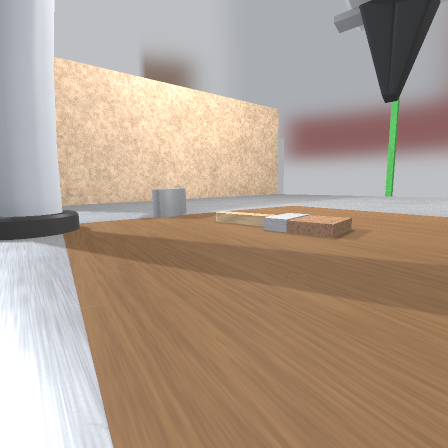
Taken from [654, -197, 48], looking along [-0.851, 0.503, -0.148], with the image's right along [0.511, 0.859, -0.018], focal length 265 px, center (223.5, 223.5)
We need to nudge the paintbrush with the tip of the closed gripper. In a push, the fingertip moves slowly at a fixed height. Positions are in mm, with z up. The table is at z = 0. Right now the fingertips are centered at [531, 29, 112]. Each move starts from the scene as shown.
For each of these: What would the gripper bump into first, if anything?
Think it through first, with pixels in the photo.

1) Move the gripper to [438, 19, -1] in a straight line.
Path of the gripper's tip: [389, 99] to [291, 226]
Height above the table: 112 mm to -1 mm
After 128 mm, a finger hits the paintbrush at [299, 215].
Answer: The paintbrush

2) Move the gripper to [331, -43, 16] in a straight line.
Path of the gripper's tip: [389, 99] to [200, 208]
Height above the table: 112 mm to 16 mm
Nothing is in the way.
Answer: Nothing
